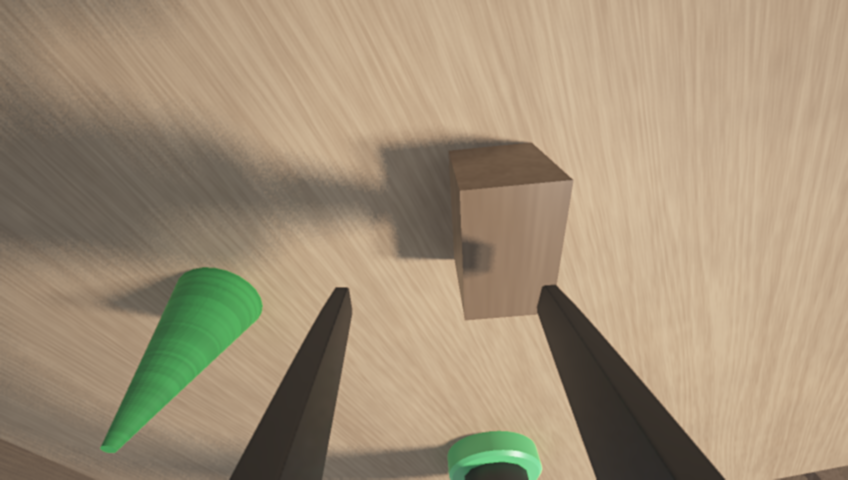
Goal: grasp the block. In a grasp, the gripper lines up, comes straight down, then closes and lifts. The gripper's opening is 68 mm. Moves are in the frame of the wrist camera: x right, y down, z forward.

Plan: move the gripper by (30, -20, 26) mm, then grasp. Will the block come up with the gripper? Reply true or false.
true
